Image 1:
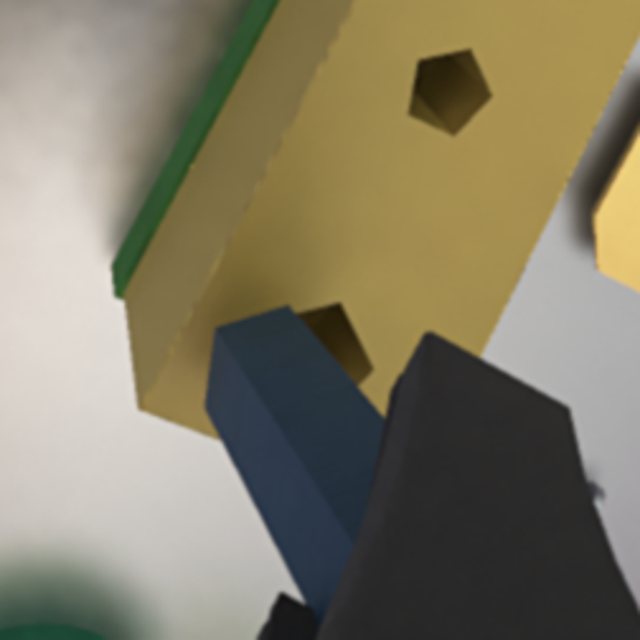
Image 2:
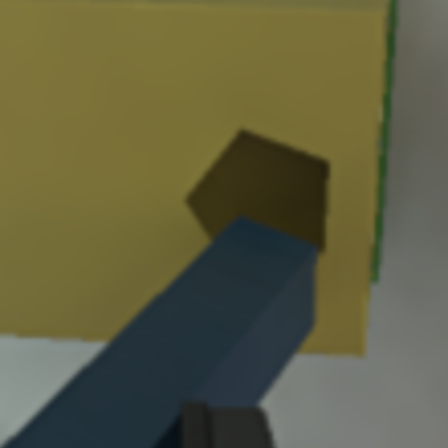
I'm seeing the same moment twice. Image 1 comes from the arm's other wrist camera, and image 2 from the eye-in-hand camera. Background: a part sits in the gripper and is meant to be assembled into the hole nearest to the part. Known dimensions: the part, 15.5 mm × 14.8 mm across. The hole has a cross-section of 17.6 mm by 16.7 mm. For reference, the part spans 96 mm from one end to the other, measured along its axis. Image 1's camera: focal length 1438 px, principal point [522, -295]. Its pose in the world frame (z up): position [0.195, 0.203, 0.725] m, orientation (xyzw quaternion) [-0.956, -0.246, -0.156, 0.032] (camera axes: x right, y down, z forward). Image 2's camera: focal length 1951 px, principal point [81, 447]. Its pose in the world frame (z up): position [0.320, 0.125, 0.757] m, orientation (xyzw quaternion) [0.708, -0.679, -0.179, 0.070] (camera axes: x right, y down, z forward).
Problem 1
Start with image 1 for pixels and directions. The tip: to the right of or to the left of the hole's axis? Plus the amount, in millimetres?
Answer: 6 mm left

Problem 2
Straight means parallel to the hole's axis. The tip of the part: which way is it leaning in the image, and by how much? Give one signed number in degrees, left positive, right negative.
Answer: 6.1°

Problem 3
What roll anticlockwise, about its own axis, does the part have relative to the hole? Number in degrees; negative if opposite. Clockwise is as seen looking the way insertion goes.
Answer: 1.3

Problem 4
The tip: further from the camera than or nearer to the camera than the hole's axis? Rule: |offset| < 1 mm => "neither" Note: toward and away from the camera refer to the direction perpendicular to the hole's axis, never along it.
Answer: nearer

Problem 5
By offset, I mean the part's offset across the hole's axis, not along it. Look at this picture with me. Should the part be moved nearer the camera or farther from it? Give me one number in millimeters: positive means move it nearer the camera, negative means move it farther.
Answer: -5 mm

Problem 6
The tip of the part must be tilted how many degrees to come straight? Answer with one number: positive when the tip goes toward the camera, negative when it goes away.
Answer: +6.1°

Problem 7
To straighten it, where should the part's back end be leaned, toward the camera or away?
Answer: It should be leaned away from the camera.
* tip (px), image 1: [260, 367]
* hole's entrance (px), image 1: [307, 366]
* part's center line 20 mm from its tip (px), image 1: [296, 420]
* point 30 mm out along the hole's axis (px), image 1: [353, 485]
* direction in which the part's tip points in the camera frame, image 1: [-0.38, 0.12, 0.92]
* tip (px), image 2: [259, 282]
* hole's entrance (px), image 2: [262, 204]
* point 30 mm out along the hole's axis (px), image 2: [241, 270]
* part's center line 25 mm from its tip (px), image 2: [205, 344]
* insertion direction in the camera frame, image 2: [0.16, -0.34, 0.93]
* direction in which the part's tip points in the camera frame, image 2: [0.30, -0.33, 0.89]
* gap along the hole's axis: 6 mm
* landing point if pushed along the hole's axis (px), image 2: [262, 270]
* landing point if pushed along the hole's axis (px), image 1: [254, 347]
